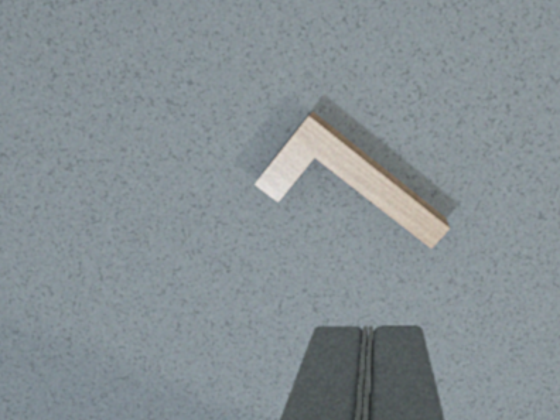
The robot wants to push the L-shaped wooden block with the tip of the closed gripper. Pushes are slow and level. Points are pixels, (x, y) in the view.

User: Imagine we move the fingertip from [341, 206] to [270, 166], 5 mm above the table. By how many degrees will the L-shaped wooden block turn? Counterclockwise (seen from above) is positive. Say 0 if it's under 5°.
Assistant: -13
